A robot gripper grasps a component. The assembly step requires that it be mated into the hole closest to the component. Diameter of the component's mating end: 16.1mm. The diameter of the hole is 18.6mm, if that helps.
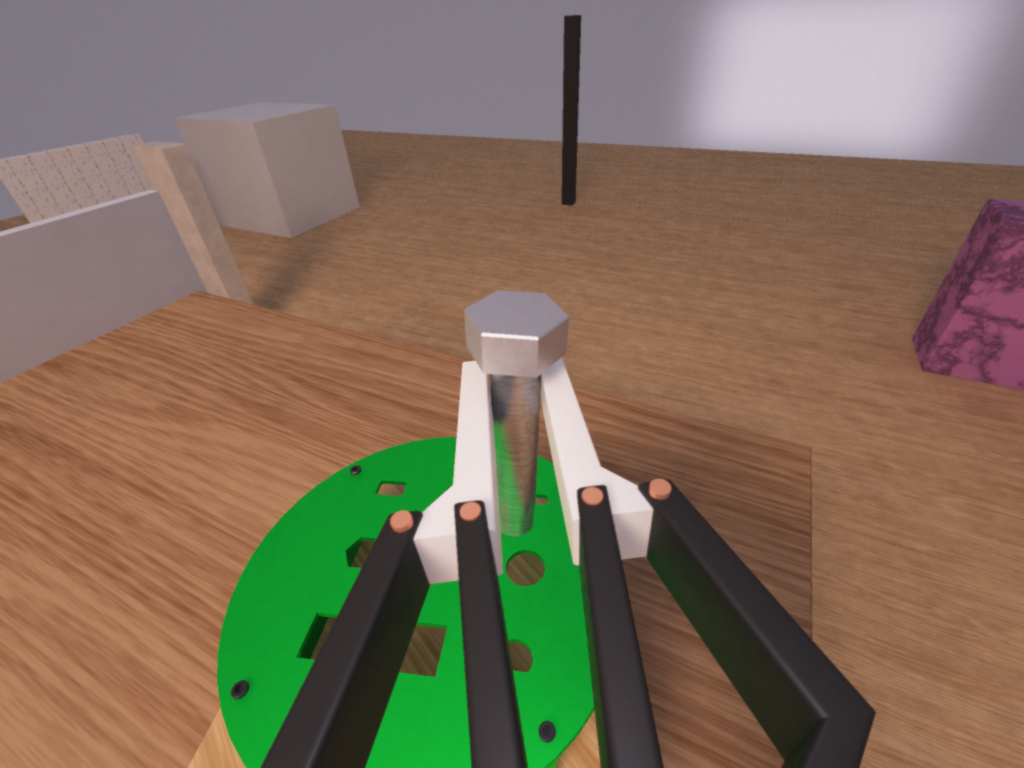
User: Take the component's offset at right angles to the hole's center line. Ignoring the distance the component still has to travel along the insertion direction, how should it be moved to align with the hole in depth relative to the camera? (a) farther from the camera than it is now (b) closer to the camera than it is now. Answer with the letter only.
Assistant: a
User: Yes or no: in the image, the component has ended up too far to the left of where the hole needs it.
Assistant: Yes
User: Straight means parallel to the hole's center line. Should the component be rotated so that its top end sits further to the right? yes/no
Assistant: no
